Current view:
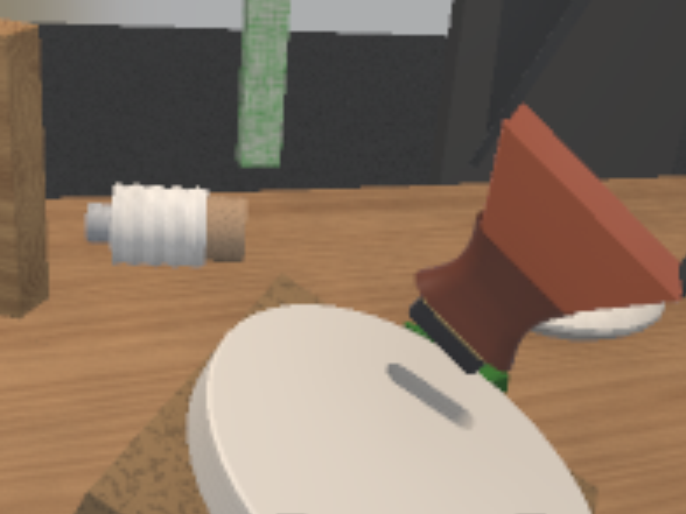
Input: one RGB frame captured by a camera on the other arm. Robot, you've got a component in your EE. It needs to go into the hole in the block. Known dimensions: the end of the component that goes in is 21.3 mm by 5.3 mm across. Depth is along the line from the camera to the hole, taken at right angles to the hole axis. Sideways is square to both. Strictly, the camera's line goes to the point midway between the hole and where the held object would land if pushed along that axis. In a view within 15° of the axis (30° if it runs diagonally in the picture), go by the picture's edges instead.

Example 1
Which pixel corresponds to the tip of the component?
(440, 342)
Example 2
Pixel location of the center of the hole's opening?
(430, 396)
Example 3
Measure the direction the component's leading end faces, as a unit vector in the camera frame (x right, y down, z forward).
[-0.65, 0.63, 0.43]
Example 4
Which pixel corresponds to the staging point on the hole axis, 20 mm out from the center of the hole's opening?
(479, 334)
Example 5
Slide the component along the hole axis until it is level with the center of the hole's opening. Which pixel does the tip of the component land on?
(414, 375)
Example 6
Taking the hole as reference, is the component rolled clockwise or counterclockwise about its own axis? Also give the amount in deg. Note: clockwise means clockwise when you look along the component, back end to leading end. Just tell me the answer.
5° clockwise
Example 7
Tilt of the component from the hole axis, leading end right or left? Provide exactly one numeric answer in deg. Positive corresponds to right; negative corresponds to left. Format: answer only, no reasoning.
-9
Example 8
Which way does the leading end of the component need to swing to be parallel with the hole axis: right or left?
right
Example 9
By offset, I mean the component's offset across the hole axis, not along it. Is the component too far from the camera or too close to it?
Too far from the camera, by 2.8 mm.
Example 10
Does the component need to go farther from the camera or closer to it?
Closer to the camera, by 2.8 mm.
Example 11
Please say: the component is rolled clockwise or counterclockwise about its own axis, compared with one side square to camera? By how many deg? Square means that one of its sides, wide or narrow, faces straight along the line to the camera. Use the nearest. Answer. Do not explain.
6° counterclockwise
